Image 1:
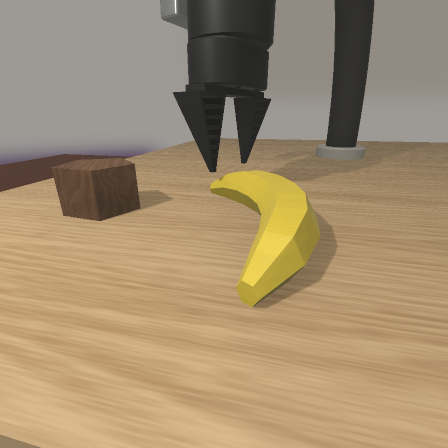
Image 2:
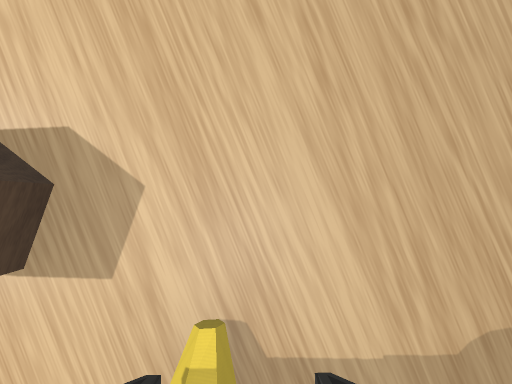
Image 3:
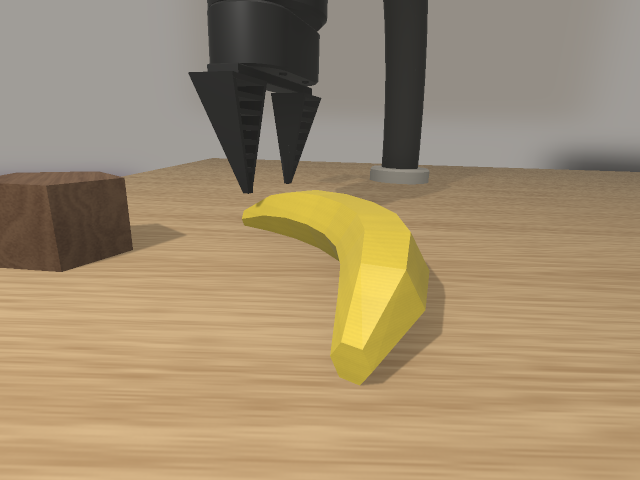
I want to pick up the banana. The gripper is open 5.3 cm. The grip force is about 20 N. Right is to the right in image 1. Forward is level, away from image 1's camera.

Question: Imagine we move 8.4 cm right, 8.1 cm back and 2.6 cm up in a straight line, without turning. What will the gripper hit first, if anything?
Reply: Nothing
